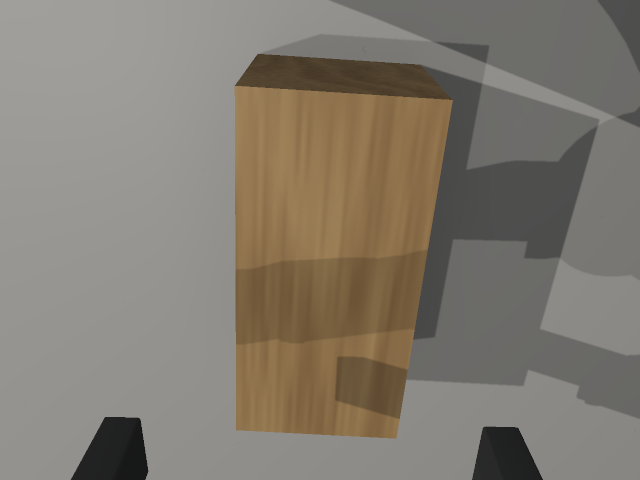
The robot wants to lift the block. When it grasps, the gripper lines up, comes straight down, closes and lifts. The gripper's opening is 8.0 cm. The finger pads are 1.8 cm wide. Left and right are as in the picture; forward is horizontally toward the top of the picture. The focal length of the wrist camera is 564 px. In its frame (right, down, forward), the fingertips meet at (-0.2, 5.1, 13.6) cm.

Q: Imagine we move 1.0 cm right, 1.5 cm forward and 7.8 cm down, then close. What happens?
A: It's held firmly, and lifts cleanly.

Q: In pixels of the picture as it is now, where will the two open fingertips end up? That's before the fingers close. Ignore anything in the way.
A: (230, 242) and (457, 248)
